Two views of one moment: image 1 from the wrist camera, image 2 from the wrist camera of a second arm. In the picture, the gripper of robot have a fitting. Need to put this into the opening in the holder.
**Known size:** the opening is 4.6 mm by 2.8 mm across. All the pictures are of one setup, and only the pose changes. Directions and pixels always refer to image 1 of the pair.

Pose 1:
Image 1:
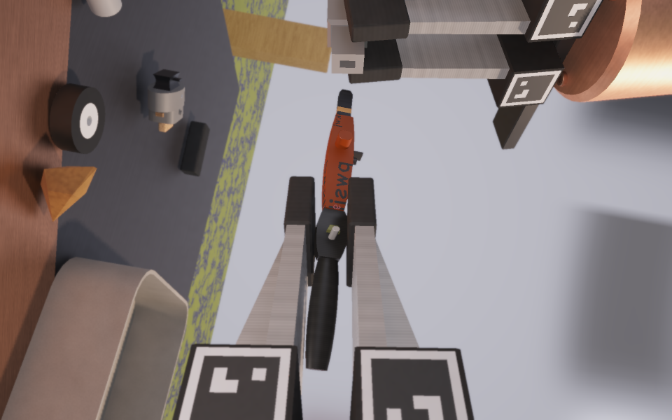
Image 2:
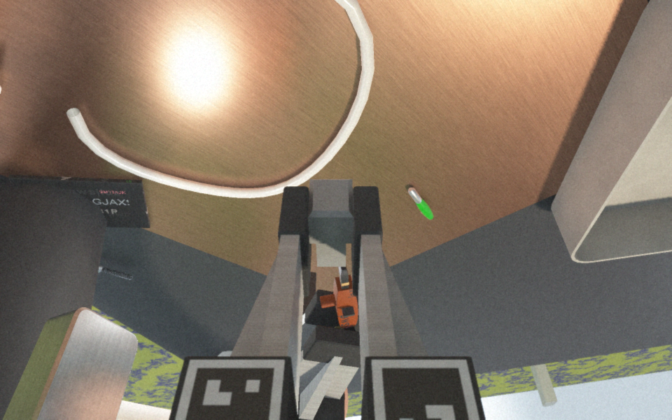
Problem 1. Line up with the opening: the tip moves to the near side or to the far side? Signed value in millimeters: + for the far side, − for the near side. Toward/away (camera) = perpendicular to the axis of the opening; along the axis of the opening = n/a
-3.3

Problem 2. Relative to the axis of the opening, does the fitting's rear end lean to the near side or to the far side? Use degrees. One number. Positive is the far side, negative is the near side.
2.7

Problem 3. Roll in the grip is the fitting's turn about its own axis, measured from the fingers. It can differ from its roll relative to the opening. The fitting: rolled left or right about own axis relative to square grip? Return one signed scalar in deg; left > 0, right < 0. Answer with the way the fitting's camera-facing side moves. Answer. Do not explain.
-10.4

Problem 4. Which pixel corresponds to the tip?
(345, 91)

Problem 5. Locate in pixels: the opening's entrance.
(347, 64)

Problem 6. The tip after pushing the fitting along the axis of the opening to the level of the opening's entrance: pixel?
(346, 72)

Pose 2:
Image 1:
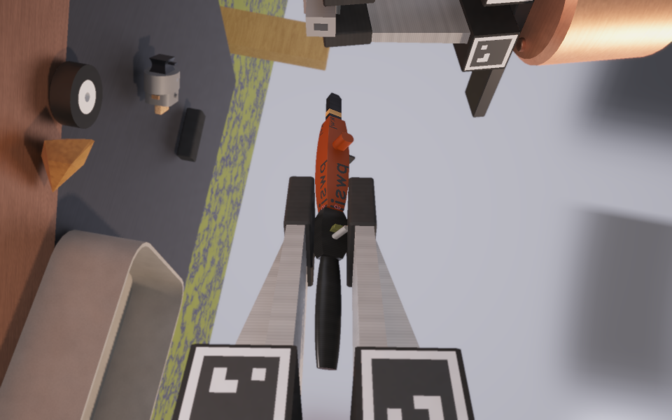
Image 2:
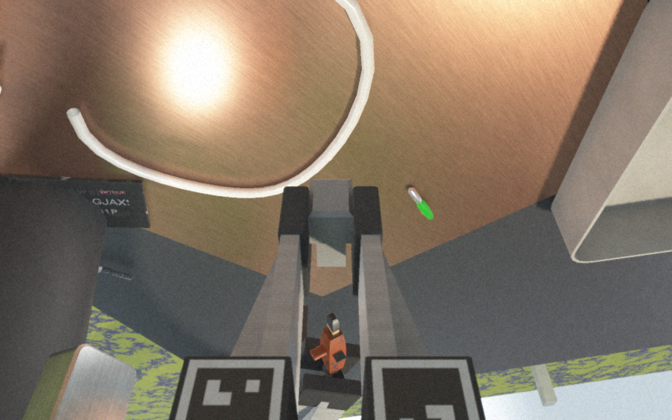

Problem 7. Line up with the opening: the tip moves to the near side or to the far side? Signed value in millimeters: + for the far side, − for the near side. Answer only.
-0.1

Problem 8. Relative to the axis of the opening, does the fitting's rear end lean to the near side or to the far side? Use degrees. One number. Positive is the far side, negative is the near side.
-0.1

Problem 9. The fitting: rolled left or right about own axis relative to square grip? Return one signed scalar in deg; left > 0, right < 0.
-29.4

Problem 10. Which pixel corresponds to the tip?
(334, 95)

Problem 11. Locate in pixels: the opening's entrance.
(320, 27)

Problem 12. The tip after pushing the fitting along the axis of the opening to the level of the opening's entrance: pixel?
(335, 28)
